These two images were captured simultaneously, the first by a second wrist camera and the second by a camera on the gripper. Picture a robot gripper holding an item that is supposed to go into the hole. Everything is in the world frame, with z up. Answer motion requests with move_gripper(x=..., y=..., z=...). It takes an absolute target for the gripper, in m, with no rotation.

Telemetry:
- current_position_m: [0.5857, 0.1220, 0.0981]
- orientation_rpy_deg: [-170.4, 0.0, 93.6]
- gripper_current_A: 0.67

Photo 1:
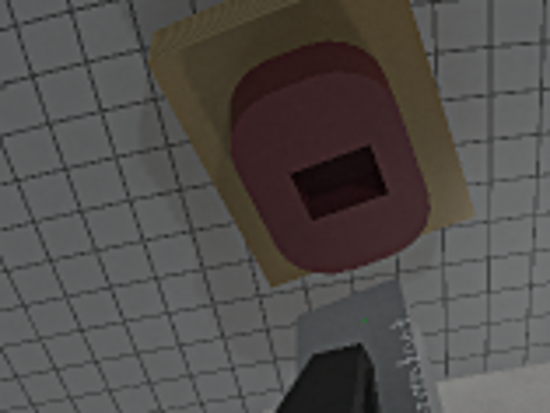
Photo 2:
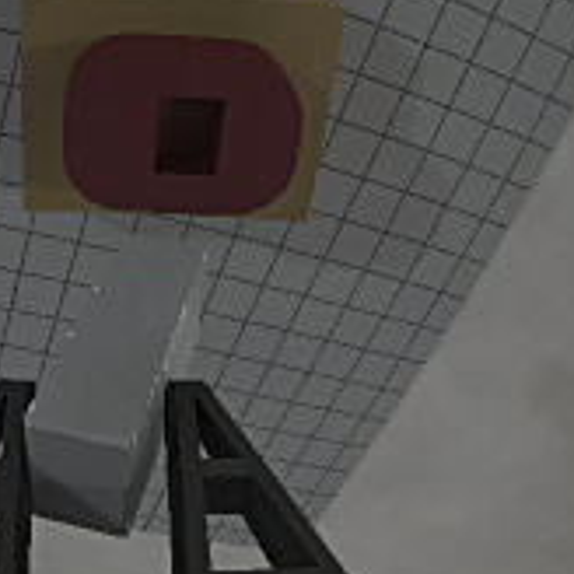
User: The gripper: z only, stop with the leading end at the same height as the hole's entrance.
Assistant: move_gripper(x=0.5857, y=0.1220, z=0.0519)
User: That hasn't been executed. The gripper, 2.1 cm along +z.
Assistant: move_gripper(x=0.5857, y=0.1220, z=0.1191)
